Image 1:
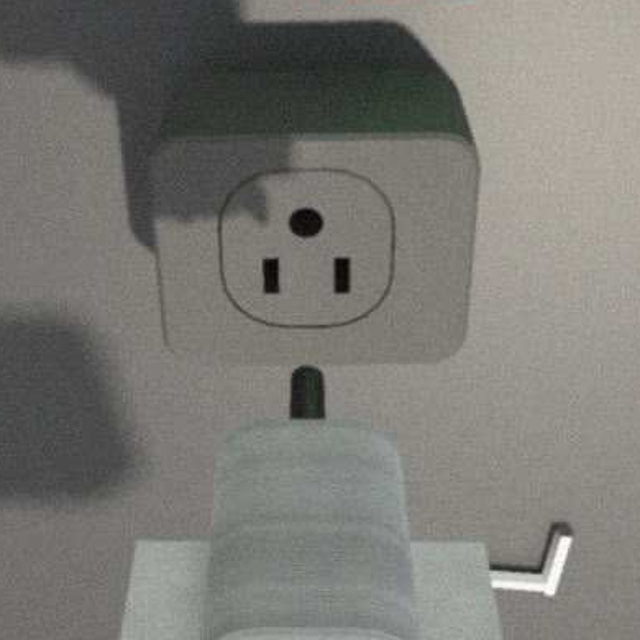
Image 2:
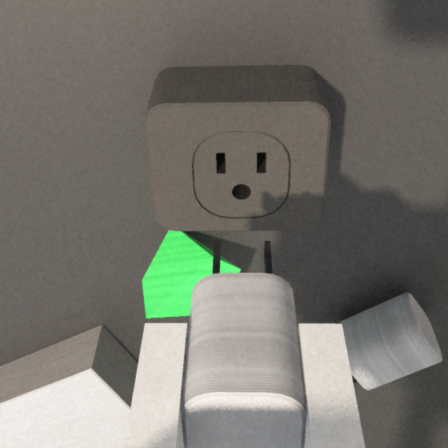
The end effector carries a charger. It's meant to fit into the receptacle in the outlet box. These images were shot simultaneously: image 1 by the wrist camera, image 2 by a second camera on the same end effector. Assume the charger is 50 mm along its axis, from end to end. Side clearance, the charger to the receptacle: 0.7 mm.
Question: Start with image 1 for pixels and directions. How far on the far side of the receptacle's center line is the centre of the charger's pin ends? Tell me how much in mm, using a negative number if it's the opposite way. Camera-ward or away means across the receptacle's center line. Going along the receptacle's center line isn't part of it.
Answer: 1

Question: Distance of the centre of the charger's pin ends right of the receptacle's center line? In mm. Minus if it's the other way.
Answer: 0

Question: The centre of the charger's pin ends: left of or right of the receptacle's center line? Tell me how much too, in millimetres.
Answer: 0 mm

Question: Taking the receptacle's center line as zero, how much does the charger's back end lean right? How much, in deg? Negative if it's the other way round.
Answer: 0.1

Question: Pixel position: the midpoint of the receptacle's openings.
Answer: (306, 251)

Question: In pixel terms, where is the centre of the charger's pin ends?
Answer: (307, 408)

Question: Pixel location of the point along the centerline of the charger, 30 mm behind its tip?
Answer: (309, 570)

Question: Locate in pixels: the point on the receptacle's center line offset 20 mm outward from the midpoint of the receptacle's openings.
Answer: (306, 317)

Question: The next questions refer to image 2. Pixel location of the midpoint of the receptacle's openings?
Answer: (241, 176)

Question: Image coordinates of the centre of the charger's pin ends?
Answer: (242, 264)

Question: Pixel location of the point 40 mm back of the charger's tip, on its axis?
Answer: (243, 396)

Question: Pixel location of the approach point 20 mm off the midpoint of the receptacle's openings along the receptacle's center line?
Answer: (241, 215)

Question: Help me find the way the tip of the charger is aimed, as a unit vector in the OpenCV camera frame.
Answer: [0.04, -0.53, 0.85]

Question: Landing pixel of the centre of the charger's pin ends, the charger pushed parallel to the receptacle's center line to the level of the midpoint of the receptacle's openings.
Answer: (241, 175)

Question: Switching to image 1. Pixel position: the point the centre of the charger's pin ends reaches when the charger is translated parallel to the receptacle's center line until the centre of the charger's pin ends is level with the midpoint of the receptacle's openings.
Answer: (306, 254)

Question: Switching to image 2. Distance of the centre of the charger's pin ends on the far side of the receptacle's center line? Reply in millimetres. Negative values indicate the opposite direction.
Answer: -1
